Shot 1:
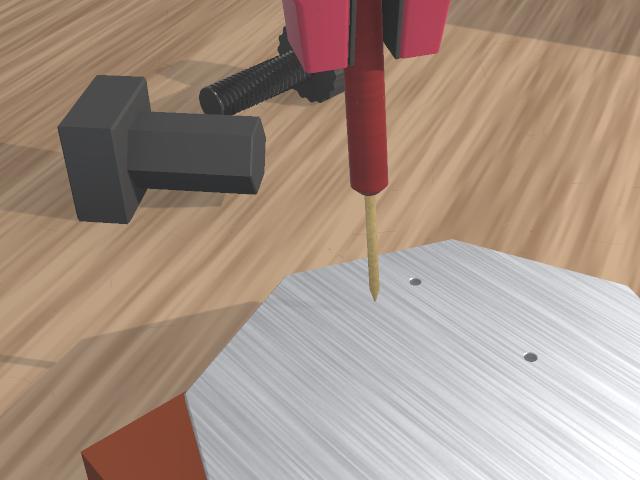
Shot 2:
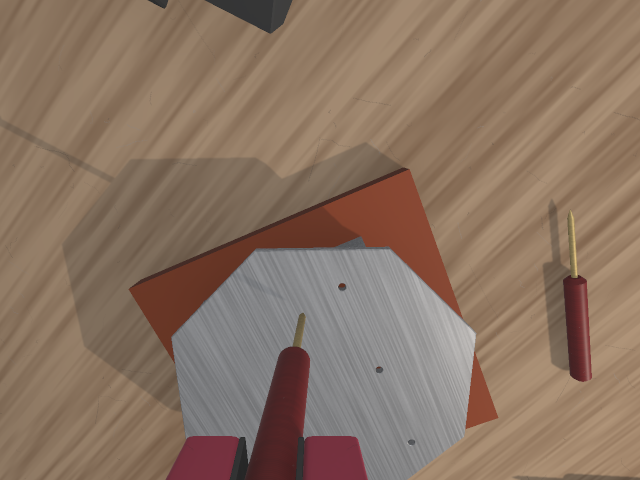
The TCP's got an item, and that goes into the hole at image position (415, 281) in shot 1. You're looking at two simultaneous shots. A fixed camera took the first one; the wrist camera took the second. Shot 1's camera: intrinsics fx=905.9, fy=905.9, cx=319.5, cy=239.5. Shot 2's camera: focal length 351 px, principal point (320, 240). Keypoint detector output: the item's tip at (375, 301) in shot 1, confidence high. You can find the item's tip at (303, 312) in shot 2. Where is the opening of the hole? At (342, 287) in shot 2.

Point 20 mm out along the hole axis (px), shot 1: (418, 223)
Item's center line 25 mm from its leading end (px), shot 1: (371, 221)
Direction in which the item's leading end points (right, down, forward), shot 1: [0.07, 0.84, 0.53]
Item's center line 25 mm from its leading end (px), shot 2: (297, 343)
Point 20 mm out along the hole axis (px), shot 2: (345, 310)
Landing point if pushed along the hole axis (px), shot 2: (303, 308)
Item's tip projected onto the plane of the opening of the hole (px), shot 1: (374, 312)
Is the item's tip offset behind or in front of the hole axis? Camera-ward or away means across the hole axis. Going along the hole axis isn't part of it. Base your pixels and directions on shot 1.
In front
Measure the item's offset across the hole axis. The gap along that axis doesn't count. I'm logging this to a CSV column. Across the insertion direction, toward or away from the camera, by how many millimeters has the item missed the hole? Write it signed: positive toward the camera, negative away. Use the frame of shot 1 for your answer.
14.1
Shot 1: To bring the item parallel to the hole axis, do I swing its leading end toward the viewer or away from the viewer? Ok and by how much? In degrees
3.8 degrees away
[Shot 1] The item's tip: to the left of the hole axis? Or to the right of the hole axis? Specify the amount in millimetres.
10.8 mm left
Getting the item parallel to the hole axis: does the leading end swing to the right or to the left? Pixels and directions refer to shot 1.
Left
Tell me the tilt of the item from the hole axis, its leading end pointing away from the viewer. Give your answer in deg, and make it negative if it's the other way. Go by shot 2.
4.7
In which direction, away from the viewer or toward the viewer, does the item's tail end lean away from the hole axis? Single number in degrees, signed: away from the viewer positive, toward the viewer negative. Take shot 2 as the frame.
-4.7
